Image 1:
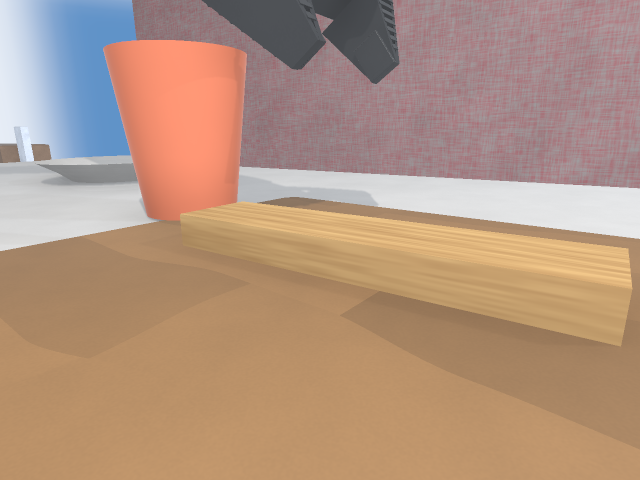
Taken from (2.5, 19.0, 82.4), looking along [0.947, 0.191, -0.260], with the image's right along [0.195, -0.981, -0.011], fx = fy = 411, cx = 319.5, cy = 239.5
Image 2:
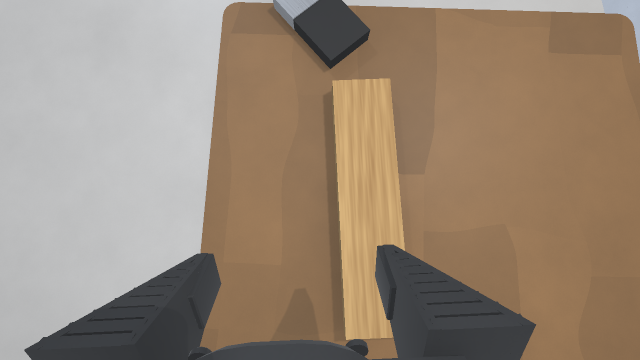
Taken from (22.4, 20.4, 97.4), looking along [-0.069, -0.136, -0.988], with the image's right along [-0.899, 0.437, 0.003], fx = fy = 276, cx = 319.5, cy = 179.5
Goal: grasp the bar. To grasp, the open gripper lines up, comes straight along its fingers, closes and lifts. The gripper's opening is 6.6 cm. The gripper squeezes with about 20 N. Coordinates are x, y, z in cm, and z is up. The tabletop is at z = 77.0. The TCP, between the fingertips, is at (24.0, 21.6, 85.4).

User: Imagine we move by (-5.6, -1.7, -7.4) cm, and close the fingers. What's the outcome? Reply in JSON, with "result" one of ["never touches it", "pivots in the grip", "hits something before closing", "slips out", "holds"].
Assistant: {"result": "holds"}

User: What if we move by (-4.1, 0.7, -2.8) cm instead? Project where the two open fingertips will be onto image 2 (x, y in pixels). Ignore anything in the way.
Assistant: (314, 236) and (440, 230)

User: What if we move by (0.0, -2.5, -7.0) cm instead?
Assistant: (240, 217) and (337, 212)

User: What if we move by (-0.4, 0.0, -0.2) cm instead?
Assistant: (228, 263) and (382, 256)

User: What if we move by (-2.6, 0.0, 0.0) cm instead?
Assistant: (274, 240) and (429, 233)

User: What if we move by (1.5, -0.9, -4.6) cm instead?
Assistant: (216, 253) and (329, 247)

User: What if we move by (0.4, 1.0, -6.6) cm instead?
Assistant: (254, 270) and (356, 265)

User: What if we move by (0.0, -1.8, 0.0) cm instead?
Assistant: (201, 228) and (356, 221)
